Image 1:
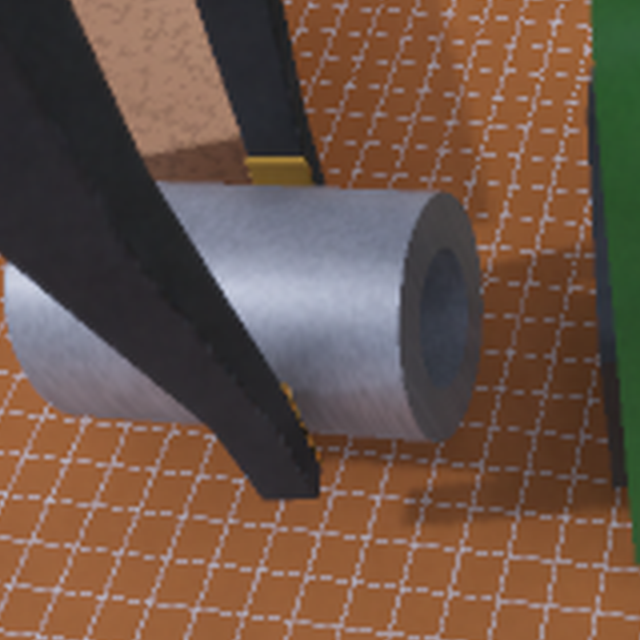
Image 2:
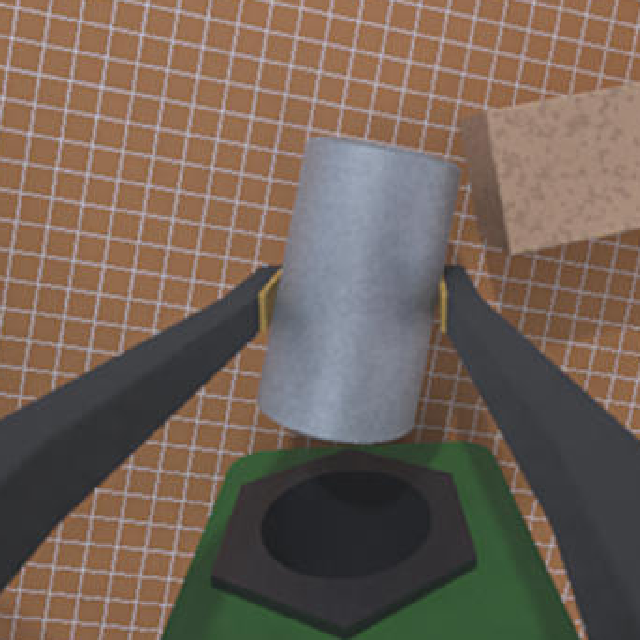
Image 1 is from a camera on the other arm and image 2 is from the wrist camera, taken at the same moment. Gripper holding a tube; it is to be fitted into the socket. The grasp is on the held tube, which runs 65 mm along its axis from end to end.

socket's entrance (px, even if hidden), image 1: (601, 276)
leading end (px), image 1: (444, 318)
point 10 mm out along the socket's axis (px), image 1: (538, 280)
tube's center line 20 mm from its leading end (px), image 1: (327, 312)
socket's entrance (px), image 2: (347, 516)
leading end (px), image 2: (337, 407)
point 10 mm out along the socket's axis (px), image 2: (347, 477)
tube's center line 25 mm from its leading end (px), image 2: (355, 308)
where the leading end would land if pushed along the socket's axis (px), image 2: (337, 504)
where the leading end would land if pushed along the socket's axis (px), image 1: (604, 310)

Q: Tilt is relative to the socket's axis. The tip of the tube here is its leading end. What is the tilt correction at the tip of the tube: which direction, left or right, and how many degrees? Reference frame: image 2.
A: Right, 11°

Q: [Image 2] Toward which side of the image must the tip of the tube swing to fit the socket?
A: Right

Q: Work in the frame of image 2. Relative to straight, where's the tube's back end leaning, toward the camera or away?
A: It's leaning away from the camera.

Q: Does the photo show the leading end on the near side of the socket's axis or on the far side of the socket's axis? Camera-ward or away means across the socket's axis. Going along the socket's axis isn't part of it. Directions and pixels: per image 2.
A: far side

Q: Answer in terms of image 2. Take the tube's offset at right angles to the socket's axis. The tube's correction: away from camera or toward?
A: Toward the camera.

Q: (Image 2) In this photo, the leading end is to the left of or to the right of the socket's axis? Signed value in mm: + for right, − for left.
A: -2
